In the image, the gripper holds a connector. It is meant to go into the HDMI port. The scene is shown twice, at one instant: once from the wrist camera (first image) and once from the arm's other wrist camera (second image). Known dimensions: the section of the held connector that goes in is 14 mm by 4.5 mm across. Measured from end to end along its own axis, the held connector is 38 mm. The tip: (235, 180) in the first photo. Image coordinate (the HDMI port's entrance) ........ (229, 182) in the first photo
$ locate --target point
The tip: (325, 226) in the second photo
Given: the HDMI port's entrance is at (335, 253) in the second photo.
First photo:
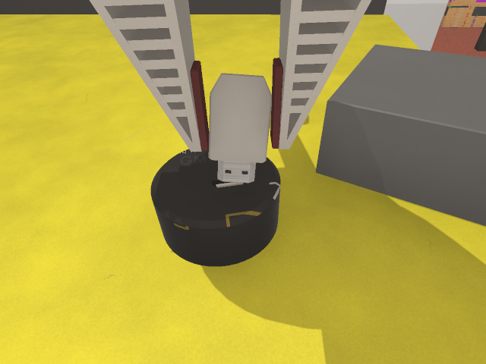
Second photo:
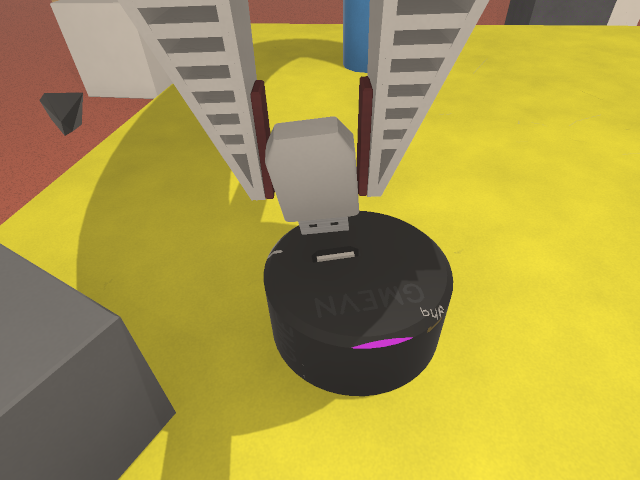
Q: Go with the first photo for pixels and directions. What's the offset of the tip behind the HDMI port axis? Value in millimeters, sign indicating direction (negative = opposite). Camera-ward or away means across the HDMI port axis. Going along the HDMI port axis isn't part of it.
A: -5.9
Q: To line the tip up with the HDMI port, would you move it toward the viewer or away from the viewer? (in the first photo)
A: away
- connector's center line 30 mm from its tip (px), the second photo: (310, 154)
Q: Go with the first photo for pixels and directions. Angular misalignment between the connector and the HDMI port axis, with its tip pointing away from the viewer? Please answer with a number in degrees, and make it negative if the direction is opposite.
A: -16
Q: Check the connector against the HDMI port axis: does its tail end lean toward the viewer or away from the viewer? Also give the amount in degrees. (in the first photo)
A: away, 16°
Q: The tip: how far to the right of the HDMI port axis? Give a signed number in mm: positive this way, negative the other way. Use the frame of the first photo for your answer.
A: 2.5
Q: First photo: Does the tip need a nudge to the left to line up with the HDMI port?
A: yes
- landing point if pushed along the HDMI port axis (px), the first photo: (236, 191)
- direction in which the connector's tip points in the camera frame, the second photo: [0.12, 0.54, 0.83]
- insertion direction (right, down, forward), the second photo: [0.03, 0.75, 0.66]
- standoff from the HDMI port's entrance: 5.8 mm
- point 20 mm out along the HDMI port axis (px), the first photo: (226, 140)
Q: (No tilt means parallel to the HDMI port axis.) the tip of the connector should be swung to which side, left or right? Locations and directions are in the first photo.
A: right
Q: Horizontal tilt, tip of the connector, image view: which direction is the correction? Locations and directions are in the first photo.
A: Right
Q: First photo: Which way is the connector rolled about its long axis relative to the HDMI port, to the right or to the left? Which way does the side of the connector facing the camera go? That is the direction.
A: left
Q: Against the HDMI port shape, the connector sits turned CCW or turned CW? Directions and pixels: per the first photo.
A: CW
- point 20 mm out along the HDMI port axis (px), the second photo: (335, 198)
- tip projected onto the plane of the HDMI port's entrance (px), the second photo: (325, 241)
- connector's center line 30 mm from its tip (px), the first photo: (240, 99)
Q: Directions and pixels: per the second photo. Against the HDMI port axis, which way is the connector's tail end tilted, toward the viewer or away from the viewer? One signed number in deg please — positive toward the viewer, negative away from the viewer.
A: 16
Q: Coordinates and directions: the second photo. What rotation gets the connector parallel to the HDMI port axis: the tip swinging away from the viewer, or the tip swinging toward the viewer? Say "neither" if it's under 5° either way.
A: toward
